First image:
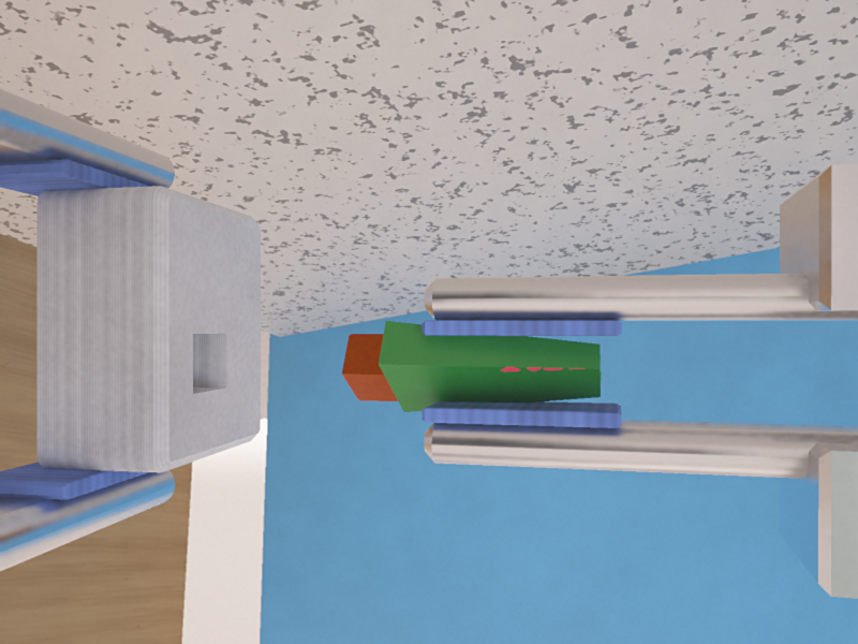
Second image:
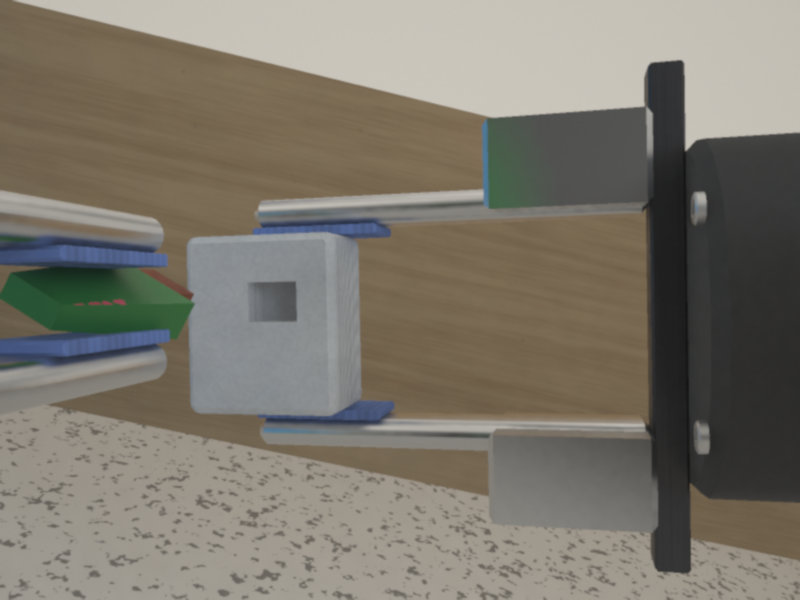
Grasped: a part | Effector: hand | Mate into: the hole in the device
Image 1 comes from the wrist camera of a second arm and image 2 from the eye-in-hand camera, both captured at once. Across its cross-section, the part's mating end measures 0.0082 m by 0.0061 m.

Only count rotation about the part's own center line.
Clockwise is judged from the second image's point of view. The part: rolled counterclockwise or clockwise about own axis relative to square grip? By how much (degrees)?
Clockwise, 30°
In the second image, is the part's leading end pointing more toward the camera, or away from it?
Away
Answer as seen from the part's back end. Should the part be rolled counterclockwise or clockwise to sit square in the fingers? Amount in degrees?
Counterclockwise, 30°
